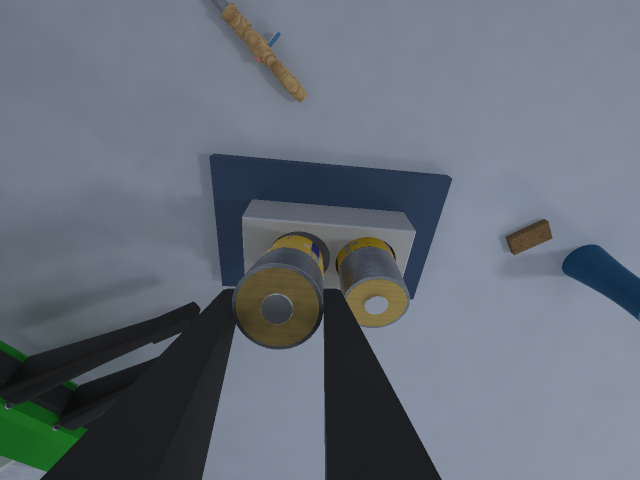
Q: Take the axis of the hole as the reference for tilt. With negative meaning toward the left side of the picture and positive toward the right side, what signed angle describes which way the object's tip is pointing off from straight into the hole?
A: +3°
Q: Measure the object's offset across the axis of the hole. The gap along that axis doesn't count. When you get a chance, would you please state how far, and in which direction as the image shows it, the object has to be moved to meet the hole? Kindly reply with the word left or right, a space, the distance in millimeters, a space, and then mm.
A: right 3 mm
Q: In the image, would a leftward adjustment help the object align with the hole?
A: No
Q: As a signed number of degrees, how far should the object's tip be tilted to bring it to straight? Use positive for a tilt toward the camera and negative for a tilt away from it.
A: +18°
